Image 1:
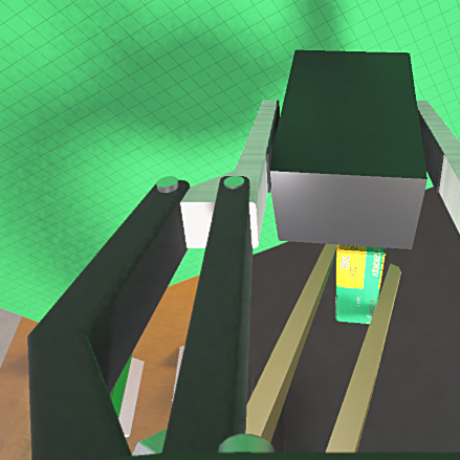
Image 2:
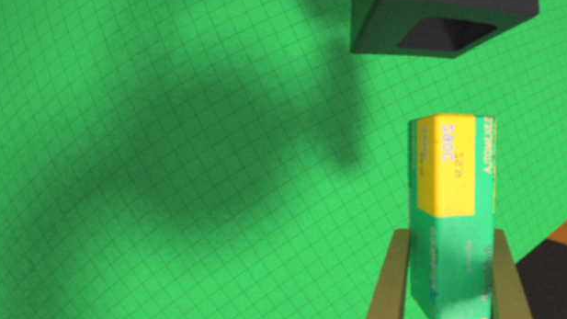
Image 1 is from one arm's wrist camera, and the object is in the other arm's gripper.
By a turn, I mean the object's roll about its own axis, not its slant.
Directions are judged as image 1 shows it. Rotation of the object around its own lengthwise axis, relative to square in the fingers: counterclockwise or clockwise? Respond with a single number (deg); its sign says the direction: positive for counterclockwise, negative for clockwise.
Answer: 21
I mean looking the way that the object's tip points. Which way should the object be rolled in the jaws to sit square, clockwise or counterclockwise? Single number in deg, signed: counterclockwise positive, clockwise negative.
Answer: 21
